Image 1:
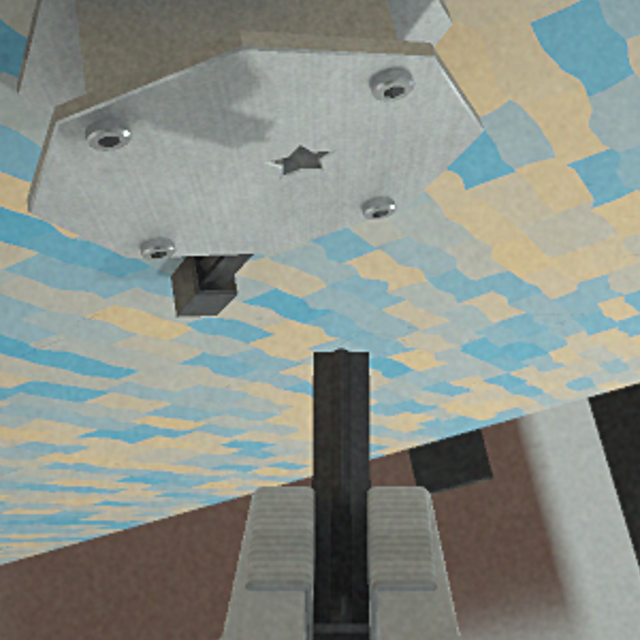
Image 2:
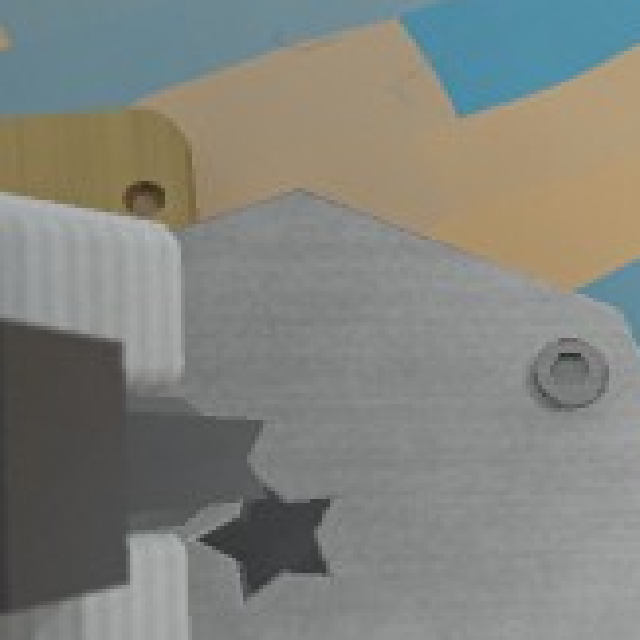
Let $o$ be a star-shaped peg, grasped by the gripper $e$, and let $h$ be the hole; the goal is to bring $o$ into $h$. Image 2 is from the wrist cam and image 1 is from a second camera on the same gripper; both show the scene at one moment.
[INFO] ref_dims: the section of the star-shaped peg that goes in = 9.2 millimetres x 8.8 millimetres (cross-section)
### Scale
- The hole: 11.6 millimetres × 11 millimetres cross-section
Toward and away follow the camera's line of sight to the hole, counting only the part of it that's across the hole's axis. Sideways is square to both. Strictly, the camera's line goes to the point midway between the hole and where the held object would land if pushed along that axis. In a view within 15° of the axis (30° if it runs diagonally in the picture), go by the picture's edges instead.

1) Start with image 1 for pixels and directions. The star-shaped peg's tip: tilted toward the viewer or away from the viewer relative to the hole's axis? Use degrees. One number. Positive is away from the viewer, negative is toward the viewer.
-2
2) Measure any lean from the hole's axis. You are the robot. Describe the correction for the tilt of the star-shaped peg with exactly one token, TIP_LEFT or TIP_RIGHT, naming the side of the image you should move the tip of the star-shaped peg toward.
TIP_LEFT
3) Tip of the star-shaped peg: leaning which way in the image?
Right
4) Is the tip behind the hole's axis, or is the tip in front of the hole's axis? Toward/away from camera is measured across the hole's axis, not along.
Behind
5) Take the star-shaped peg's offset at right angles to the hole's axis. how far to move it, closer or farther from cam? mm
closer, 4.3 mm
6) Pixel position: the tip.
(341, 354)
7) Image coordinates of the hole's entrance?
(301, 162)
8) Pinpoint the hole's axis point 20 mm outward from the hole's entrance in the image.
(323, 267)
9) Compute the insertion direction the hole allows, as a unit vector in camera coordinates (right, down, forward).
[-0.20, -0.90, 0.40]
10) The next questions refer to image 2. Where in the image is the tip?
(206, 460)
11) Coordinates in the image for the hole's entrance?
(269, 536)
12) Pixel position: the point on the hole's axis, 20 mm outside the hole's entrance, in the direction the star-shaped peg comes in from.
(199, 498)
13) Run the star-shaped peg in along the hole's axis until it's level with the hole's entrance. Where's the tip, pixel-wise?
(322, 532)
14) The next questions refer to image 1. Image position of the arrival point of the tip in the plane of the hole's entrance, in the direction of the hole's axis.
(303, 172)
